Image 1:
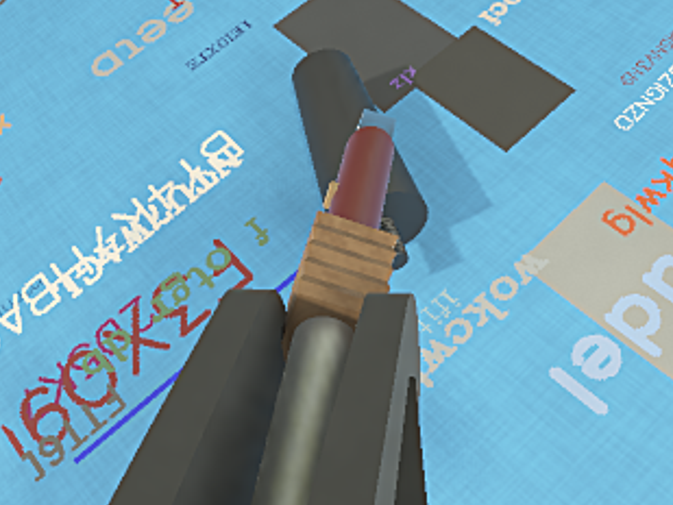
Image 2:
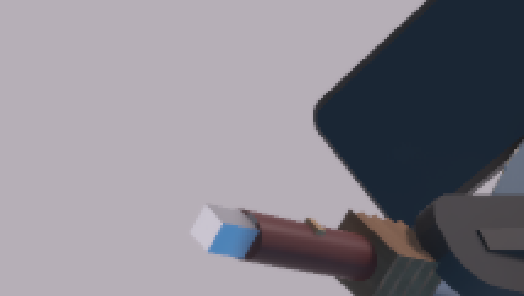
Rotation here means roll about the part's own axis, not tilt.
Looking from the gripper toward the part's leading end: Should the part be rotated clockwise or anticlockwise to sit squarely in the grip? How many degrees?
21.4° anticlockwise
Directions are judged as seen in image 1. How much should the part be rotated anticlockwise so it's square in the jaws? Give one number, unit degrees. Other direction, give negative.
21.4
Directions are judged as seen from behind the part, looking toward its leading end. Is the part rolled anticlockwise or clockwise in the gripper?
clockwise
